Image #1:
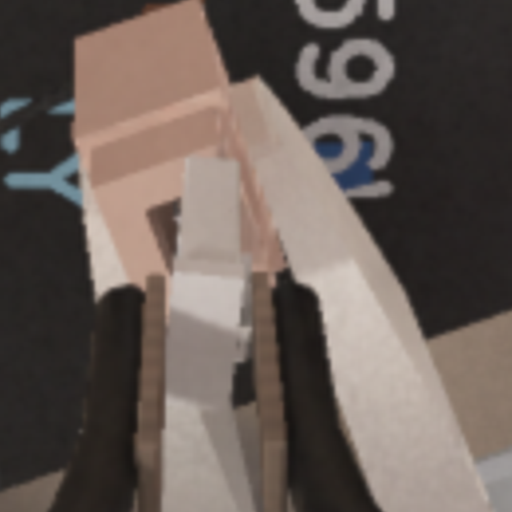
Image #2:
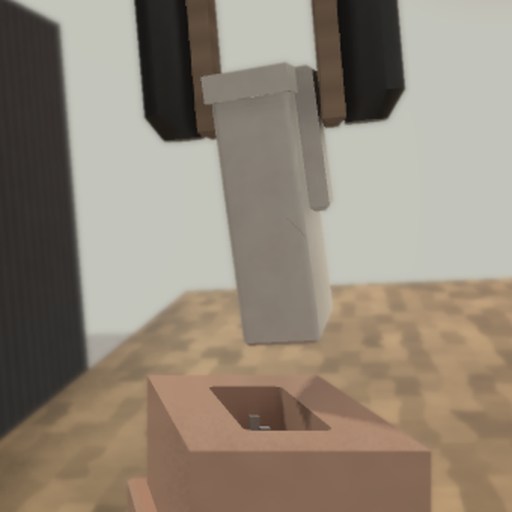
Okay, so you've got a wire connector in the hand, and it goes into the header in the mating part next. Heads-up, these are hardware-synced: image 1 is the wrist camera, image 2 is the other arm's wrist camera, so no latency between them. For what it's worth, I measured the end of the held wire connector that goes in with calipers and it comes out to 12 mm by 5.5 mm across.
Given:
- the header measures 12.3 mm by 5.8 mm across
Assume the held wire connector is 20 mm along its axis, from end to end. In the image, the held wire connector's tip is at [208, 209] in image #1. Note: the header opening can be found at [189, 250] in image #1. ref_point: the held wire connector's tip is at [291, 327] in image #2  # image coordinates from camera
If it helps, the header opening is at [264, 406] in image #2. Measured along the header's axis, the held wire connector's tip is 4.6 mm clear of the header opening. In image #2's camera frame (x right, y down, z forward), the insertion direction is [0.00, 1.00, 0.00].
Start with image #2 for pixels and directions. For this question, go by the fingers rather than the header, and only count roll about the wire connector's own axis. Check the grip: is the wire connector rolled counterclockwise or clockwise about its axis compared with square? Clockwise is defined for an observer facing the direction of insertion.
Clockwise

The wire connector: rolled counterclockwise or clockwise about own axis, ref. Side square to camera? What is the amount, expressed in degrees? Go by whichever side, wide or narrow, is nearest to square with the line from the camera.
9° clockwise

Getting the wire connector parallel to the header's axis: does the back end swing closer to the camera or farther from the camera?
Farther

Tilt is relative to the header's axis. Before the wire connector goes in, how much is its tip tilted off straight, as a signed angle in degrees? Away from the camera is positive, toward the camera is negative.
+3°

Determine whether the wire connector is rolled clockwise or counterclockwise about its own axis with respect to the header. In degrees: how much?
24° clockwise

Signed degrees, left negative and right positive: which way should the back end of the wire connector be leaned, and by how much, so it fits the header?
+7°

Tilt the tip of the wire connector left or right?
Left

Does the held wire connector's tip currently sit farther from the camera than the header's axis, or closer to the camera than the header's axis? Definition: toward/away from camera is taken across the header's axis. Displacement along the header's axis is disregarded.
Farther
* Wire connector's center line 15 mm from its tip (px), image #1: [203, 305]
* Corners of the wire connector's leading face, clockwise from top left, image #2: [267, 313], [334, 309], [320, 344], [242, 347]
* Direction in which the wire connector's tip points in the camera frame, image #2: [0.14, 0.99, 0.03]
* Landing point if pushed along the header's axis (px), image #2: [291, 385]
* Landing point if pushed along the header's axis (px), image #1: [204, 186]
